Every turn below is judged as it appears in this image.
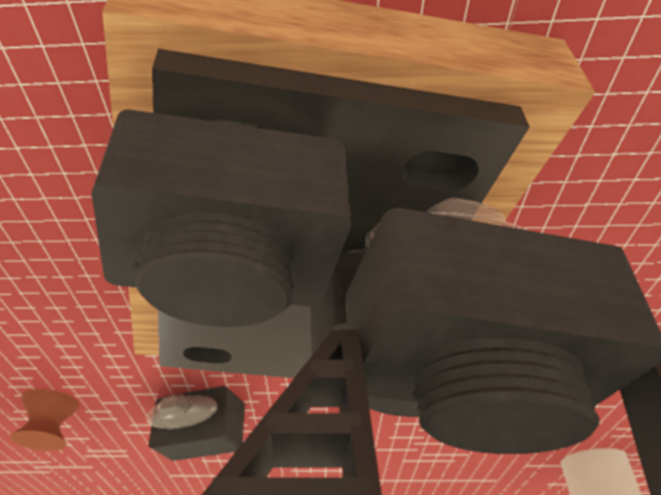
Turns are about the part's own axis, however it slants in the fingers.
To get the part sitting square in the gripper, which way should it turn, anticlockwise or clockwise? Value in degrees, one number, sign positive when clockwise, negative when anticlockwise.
-10
